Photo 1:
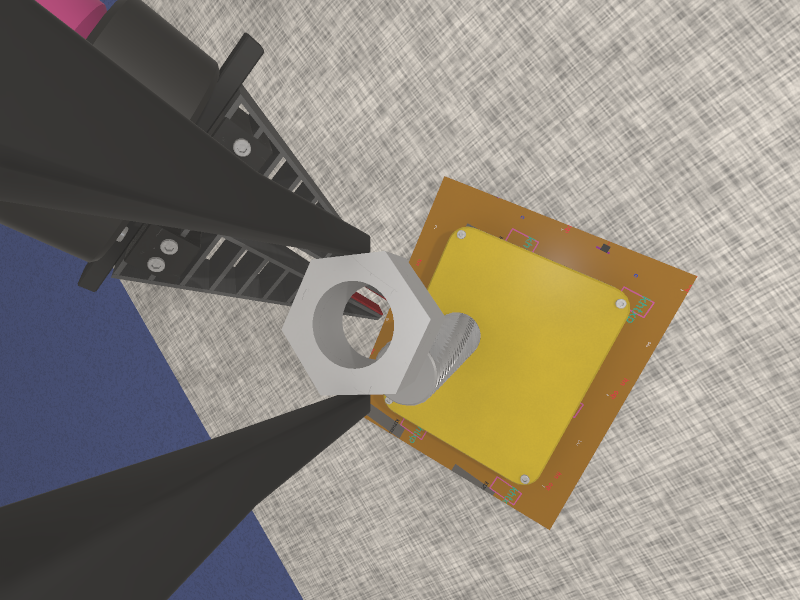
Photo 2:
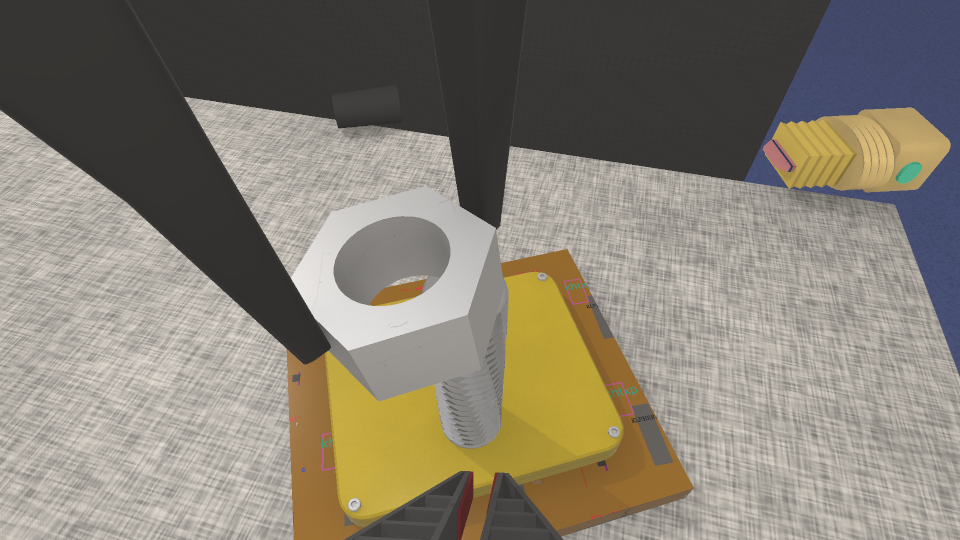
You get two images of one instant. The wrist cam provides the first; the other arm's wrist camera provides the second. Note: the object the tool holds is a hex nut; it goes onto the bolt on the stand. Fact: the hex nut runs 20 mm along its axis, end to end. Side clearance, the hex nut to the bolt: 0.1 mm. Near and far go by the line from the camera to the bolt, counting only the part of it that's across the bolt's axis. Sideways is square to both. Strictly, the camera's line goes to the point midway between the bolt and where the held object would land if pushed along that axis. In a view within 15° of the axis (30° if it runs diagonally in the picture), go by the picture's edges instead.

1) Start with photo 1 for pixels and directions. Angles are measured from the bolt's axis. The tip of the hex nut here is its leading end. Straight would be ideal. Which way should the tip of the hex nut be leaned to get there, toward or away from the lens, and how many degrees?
Toward the lens, 6°

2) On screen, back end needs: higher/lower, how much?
Lower, 3°
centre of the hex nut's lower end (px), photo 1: (377, 321)
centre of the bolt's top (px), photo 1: (404, 373)
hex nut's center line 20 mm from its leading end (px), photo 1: (352, 324)
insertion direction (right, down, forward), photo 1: [0.35, -0.09, 0.93]
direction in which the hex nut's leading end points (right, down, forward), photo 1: [0.29, 0.01, 0.96]
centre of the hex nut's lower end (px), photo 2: (414, 315)
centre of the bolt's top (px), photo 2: (464, 289)
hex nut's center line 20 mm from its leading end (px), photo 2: (392, 259)
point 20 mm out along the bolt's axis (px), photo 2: (462, 237)
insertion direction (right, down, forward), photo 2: [0.01, 0.65, 0.76]
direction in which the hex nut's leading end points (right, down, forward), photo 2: [0.12, 0.64, 0.76]
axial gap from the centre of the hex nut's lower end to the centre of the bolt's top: 10.5 mm
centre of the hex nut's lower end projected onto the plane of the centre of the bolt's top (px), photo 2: (418, 340)
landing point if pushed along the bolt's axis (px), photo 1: (389, 317)
